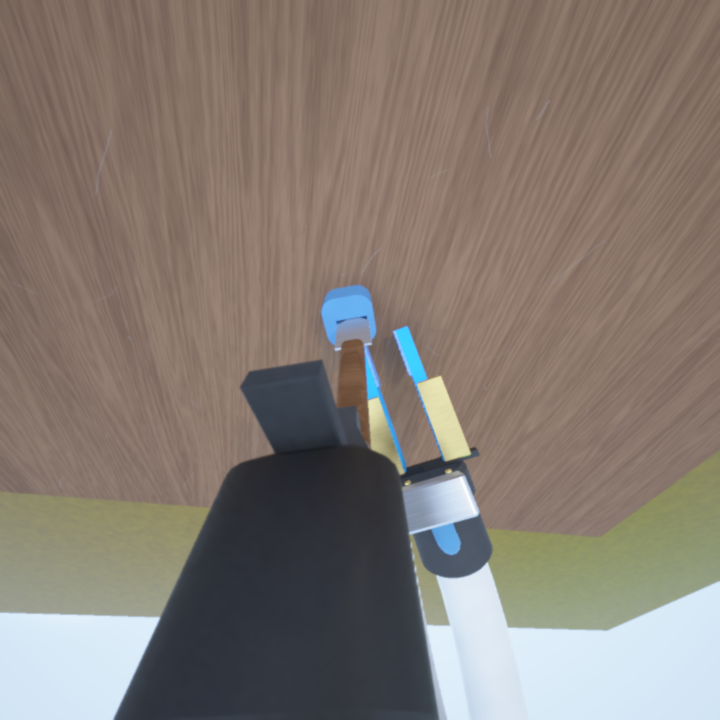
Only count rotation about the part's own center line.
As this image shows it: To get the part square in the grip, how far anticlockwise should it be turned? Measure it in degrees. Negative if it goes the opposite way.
0.0
